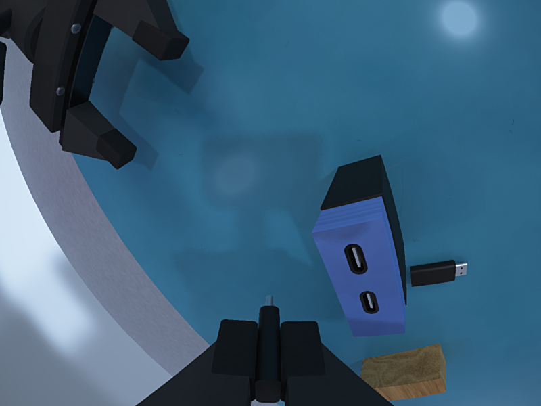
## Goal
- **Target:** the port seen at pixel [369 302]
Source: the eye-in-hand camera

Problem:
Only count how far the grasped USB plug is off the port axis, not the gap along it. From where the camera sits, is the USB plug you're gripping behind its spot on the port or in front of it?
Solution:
Behind
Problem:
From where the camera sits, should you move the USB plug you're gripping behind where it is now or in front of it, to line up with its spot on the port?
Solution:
In front
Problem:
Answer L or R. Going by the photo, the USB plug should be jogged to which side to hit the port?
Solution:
R
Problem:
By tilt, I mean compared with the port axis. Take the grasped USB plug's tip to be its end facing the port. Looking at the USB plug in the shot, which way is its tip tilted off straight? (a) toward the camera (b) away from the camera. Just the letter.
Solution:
b
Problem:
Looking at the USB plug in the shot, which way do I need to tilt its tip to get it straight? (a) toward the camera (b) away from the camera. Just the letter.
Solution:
a
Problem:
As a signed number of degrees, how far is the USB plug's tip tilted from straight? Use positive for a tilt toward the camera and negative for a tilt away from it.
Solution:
-12°
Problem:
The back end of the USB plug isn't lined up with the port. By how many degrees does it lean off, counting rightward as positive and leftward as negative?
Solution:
+21°
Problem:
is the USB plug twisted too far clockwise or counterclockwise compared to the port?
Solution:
clockwise
